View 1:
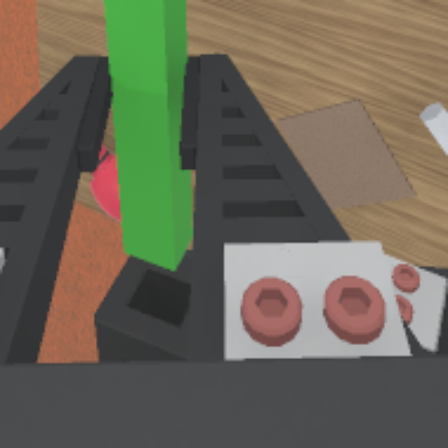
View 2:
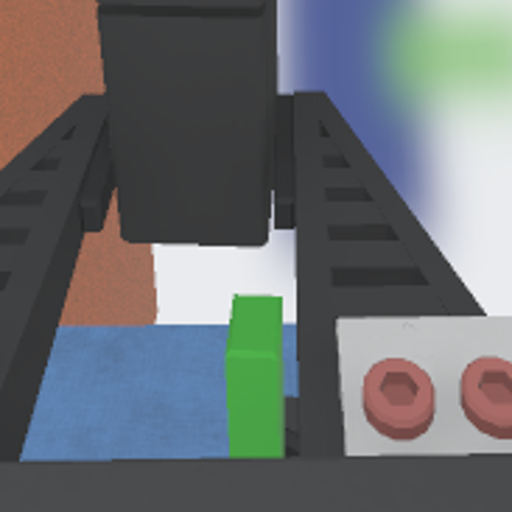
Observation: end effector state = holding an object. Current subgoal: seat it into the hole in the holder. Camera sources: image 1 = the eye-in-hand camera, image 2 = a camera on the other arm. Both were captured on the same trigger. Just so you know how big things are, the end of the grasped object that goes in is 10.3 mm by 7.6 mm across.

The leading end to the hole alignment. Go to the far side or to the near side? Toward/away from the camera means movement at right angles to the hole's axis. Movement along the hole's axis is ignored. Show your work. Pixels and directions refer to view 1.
View 1: leading end at (159, 247), hole at (162, 294)
View 2: leading end at (254, 322), hole at (206, 184)
Let g be the gap along the axis, d the offset away from view 1's camera, and s the offset to the right in view 1
s ≈ -0.3 mm
In view 1 it looks 7.3 mm out along the axis: 0.61 g + 0.79 d = 7.3
In view 2 it looks 19.6 mm out along the axis: 0.74 g - 0.45 d + 0.51 s = 19.6
Solving: g = 22.0 mm, d = -7.7 mm
=> far side
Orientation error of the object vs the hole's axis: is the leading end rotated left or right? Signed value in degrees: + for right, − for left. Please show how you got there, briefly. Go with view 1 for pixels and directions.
Leading end at (159, 247)
50 mm back along its center line: (146, 10)
If it were straight, that would be at (146, 10)
The difference has a component of 0.2 px left
At about 6.41 px/mm, that's 0.2 / 6.41 = 0.0 mm
Its back end leans asin(0.0 / 50) = 0° that way
=> 0
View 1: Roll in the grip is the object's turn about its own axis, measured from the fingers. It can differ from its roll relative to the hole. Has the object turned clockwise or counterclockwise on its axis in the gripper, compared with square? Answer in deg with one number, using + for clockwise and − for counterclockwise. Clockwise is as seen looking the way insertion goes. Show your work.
Across its leading end, its midline runs from (137, 239) to (181, 255)
Square in the fingers, that would run from (134, 247) to (183, 246)
So it's rolled about 23° clockwise
=> +23
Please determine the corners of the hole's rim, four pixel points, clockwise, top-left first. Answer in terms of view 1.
(148, 266), (197, 284), (178, 324), (126, 303)
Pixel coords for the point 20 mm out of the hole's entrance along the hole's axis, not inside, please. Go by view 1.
(159, 220)
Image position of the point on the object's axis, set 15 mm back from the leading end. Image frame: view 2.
(256, 392)
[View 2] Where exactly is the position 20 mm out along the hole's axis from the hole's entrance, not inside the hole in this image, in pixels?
(211, 288)
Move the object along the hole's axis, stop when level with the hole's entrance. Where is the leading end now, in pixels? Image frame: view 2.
(251, 205)
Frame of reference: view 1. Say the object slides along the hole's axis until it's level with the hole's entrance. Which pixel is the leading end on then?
(163, 331)
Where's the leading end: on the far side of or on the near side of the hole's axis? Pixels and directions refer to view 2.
near side
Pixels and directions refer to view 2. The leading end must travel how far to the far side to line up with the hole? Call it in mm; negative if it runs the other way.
+4.7
